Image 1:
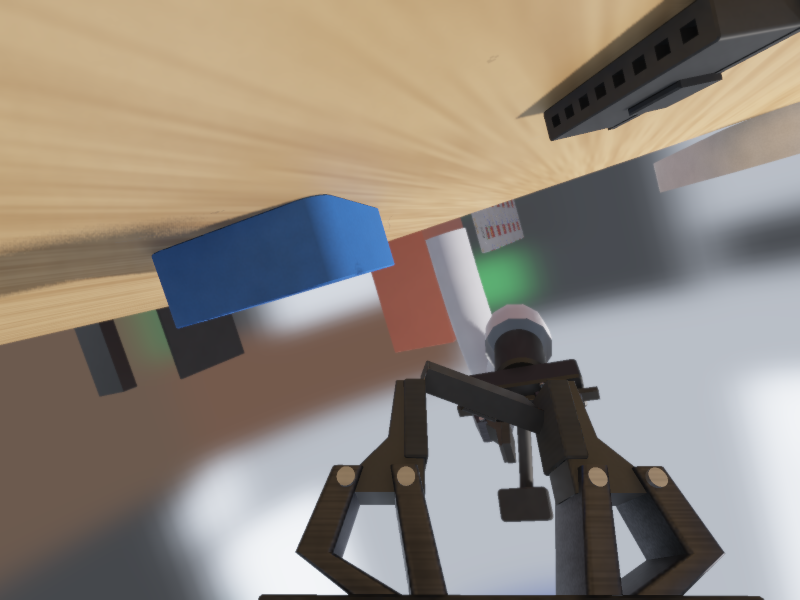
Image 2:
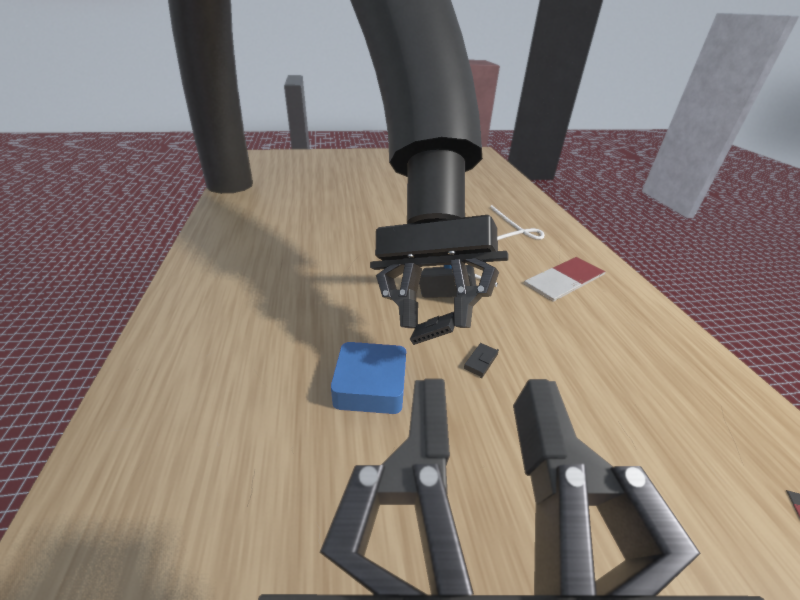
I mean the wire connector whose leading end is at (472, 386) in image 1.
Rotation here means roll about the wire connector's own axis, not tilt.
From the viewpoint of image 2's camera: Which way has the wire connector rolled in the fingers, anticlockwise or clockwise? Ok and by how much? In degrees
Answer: anticlockwise, 19.9°

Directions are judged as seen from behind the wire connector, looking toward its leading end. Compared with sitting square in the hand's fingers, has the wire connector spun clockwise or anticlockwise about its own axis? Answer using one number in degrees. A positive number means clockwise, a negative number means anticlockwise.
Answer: 19.9

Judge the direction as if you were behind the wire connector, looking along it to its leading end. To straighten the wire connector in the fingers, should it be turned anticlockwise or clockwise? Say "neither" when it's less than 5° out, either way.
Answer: anticlockwise

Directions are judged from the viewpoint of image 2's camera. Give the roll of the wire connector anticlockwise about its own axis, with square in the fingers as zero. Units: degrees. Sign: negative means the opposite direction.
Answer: 19.9
